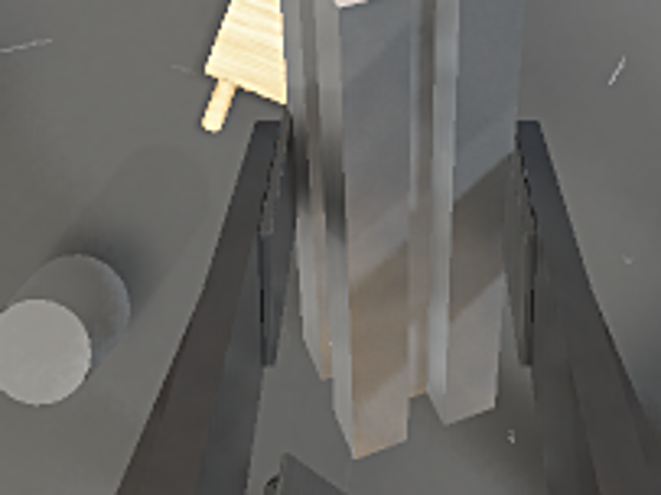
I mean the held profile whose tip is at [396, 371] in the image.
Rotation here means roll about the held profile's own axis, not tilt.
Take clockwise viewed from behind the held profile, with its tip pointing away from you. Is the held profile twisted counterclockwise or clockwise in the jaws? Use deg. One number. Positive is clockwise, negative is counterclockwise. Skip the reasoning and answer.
-22.4
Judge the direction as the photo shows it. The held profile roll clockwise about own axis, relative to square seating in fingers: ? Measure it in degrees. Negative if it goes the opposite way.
-22.4
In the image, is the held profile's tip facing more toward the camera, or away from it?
Away
